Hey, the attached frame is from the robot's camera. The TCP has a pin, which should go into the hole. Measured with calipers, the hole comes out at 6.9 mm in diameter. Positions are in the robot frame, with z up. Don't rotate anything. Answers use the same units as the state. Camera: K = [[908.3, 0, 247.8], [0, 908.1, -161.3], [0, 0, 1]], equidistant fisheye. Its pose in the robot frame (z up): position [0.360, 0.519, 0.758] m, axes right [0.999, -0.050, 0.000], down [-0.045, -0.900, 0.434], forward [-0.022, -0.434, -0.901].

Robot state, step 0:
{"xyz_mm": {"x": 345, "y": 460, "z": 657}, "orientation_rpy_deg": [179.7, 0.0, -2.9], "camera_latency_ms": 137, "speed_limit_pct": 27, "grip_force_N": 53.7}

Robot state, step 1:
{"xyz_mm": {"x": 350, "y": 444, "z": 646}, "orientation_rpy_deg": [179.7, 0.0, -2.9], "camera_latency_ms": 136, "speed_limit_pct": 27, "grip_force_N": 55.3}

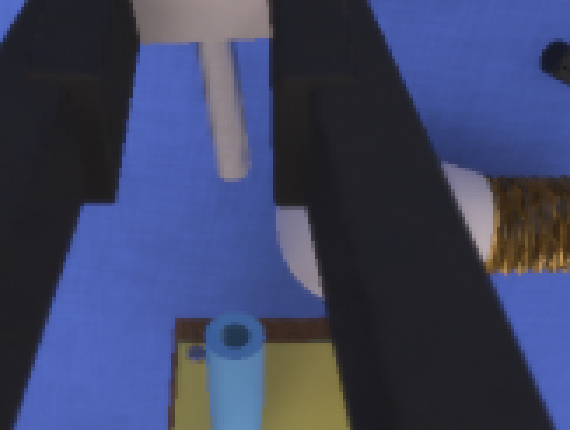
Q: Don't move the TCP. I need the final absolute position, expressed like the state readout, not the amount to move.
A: {"x": 350, "y": 444, "z": 646}
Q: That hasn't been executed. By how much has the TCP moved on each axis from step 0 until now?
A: {"x": 5, "y": -16, "z": -11}
